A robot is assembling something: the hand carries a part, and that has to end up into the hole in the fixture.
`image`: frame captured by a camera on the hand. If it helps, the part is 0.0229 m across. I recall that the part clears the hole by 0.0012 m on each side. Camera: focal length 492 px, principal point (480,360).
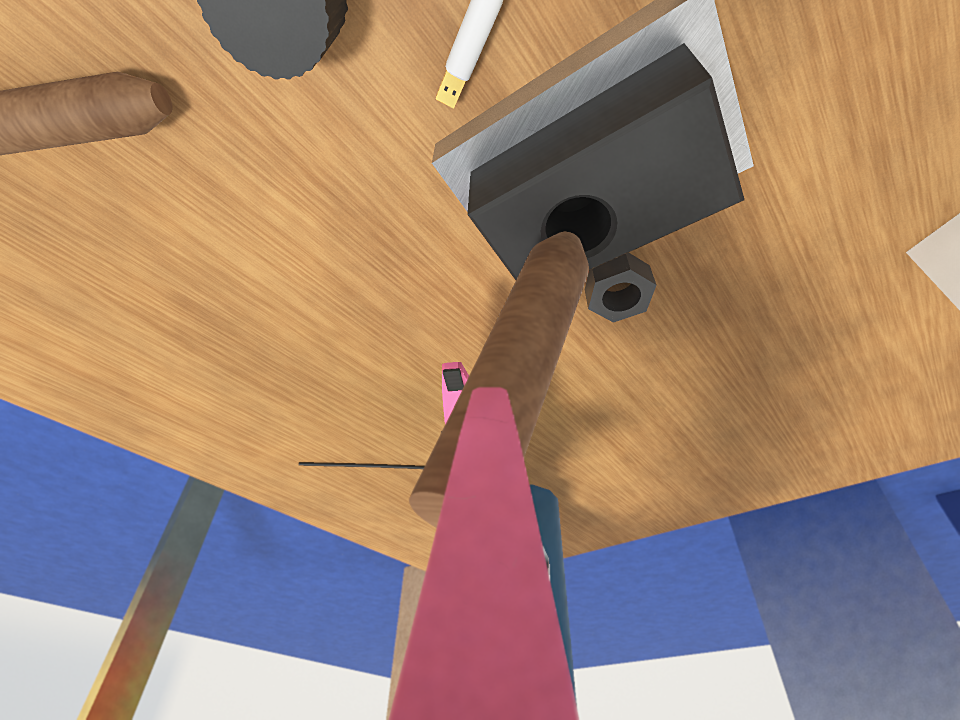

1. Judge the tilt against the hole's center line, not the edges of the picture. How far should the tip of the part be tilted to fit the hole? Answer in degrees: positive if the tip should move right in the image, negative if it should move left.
-19°

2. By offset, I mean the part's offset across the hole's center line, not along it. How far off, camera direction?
2 mm too far from the camera.
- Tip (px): (566,244)
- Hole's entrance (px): (578,229)
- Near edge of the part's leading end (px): (564,231)
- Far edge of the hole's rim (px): (582,255)
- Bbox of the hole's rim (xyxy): [546, 200, 611, 256]
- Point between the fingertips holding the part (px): (490,426)
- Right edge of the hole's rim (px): (611,221)
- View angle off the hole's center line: 34°
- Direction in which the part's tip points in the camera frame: [0.35, -0.71, 0.61]
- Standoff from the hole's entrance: 5 mm
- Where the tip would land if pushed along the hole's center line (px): (565,236)
